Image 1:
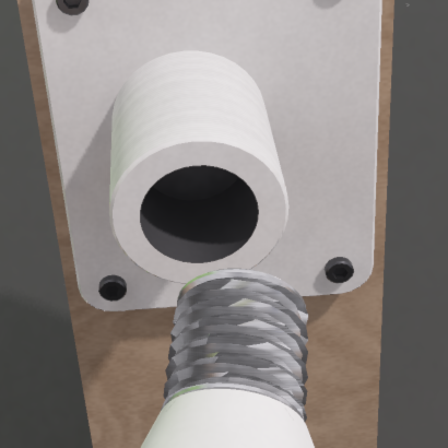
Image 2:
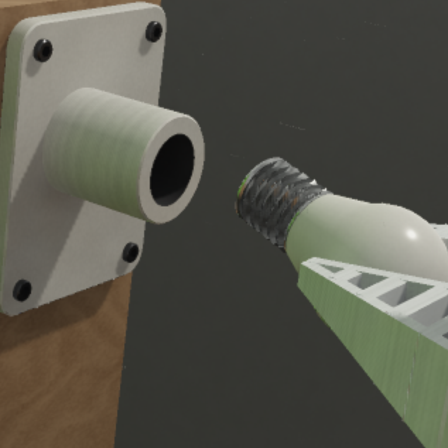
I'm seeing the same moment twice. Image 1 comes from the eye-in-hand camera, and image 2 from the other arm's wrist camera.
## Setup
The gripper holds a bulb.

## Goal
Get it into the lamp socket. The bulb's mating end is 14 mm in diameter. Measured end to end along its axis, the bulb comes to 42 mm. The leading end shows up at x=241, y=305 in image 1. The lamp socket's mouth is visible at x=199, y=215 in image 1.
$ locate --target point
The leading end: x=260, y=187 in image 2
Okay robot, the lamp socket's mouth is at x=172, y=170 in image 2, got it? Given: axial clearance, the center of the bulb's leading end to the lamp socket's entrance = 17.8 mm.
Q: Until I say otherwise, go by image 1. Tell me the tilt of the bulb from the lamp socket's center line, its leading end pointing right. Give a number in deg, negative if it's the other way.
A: +10.2

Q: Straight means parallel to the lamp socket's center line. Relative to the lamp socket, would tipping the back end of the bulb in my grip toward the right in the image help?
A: Yes

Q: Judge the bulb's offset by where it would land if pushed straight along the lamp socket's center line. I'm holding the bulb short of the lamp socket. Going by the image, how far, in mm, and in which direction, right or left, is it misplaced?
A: 3.4 mm, right

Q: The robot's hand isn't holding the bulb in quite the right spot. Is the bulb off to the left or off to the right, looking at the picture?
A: It's off to the right.

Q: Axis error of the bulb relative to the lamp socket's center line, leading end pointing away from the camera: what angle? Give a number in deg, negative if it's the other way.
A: -13.8

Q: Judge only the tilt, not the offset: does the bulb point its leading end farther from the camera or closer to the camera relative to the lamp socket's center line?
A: Closer

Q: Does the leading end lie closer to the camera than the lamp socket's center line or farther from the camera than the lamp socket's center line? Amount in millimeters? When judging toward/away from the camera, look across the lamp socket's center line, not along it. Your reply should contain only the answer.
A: Closer, 0.5 mm
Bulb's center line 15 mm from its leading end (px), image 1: x=231, y=437
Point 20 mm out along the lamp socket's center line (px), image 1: x=211, y=327
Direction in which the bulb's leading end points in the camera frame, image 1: [0.14, -0.70, 0.70]
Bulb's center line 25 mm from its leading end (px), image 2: x=359, y=260
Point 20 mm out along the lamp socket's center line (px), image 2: x=260, y=197
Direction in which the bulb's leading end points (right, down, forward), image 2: [-0.60, -0.47, 0.64]
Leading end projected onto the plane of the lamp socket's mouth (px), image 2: x=183, y=163
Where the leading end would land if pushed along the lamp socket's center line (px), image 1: x=226, y=208
